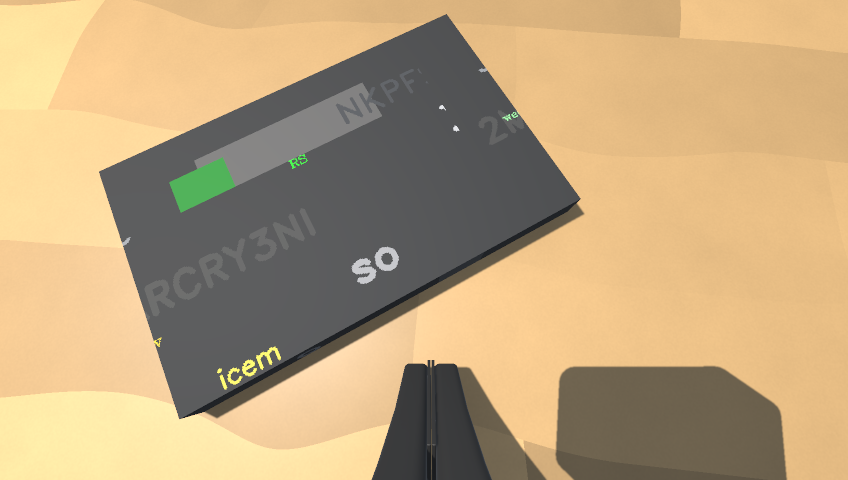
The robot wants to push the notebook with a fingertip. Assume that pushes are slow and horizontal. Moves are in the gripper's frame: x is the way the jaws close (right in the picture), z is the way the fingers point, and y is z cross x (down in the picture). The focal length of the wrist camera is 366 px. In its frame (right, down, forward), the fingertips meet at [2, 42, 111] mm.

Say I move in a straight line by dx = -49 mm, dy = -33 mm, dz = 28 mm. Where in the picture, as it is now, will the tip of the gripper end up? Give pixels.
[285, 242]

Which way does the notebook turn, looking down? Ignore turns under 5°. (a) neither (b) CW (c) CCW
b
